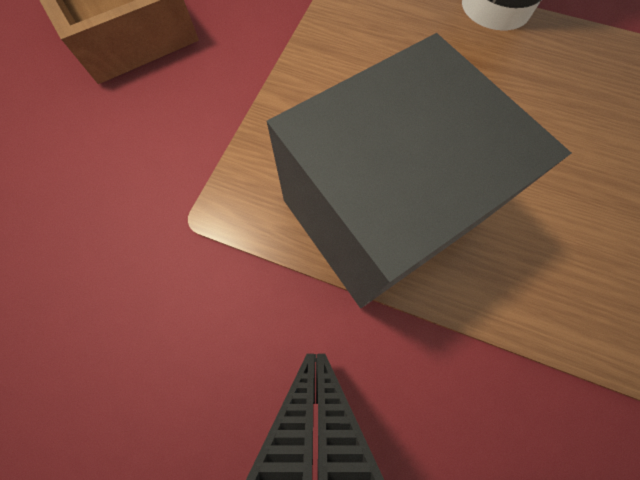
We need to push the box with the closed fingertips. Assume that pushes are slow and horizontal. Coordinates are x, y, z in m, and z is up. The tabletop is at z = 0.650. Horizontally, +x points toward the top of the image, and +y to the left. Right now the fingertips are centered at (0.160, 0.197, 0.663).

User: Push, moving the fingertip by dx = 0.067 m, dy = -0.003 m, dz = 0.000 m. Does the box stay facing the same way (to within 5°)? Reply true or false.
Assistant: false

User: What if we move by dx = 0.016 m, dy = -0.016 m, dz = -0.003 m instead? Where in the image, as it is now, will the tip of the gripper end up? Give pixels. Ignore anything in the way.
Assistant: (352, 321)
